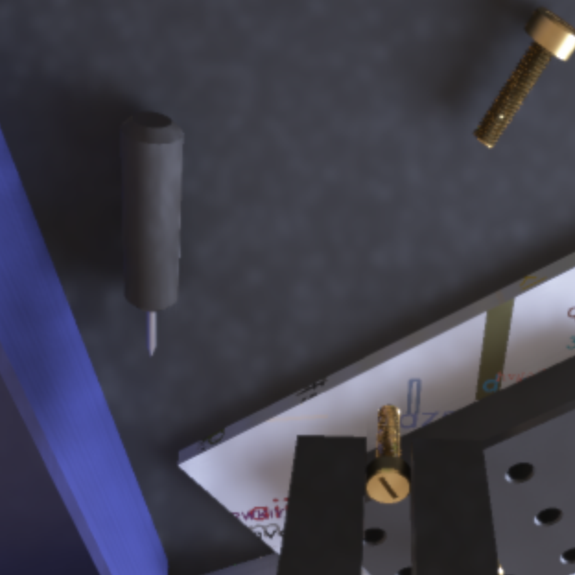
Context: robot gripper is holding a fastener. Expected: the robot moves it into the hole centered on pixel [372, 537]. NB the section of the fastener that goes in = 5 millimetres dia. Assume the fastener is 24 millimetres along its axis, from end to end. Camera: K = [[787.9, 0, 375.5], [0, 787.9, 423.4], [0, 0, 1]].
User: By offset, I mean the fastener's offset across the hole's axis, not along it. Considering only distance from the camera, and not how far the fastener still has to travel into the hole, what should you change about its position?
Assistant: Move it farther from the camera
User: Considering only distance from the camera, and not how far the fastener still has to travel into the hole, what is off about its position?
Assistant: It is too close to the camera
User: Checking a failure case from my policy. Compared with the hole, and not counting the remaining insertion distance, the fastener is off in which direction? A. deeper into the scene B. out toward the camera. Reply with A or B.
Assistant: B
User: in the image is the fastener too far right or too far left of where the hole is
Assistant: too far right
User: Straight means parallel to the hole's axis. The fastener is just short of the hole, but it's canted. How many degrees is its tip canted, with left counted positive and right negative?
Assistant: -7°
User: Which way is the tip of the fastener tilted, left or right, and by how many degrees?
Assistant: Right, 7 degrees
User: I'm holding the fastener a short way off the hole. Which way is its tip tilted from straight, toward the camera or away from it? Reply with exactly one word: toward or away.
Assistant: away
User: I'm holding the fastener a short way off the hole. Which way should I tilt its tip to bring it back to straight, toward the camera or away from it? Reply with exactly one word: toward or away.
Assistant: toward
